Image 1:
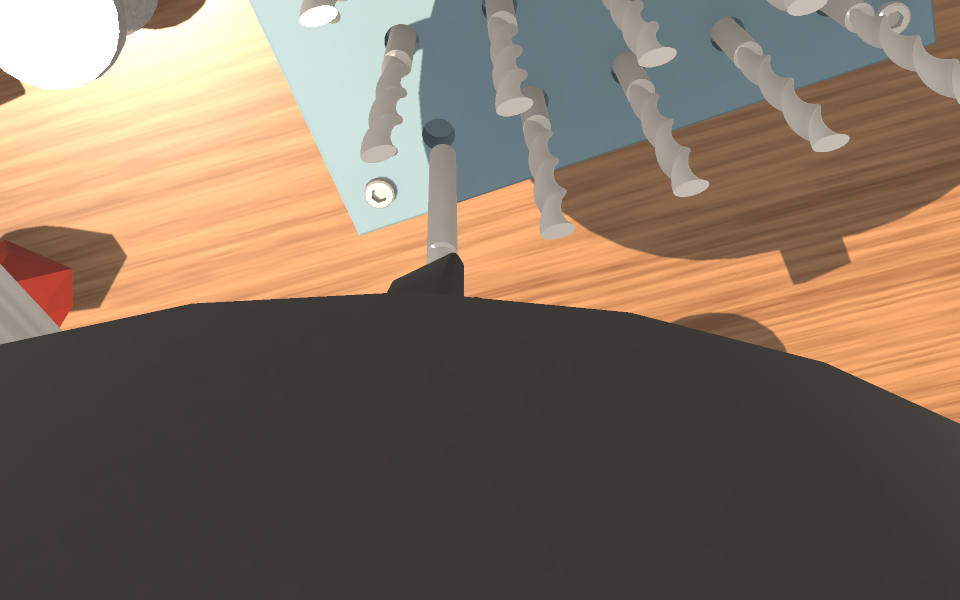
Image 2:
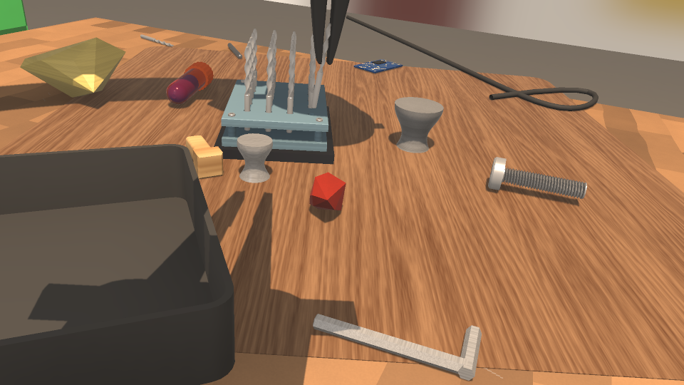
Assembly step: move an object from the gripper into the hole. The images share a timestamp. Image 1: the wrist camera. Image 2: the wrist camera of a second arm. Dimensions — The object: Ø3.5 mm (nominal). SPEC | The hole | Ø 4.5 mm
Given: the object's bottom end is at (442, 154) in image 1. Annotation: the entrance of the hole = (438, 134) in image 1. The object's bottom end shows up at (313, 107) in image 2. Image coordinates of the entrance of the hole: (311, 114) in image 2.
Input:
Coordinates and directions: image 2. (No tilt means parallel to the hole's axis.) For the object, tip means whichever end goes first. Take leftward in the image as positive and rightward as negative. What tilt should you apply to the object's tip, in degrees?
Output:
-7°
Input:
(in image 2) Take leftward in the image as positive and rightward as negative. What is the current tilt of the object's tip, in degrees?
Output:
7°
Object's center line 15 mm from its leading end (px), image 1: (442, 215)
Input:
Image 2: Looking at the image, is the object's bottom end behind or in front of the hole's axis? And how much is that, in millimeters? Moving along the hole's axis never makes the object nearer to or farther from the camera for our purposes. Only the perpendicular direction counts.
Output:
0.2 mm behind
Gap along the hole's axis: 4.4 mm
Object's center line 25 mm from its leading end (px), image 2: (321, 68)
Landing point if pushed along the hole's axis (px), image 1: (443, 142)
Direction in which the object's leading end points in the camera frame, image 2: [-0.21, 0.85, 0.48]
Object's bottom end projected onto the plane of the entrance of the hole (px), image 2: (313, 114)
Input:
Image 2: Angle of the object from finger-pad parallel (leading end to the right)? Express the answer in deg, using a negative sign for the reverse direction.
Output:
-6
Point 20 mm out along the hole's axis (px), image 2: (312, 83)
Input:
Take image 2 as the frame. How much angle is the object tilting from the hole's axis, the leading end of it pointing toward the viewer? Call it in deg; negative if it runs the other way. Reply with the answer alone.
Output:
-2
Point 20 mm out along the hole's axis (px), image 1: (435, 194)
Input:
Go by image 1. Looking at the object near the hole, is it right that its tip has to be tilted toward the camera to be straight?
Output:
No
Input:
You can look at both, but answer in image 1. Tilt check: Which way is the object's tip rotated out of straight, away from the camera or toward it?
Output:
The tip is rotated 7° toward the camera.
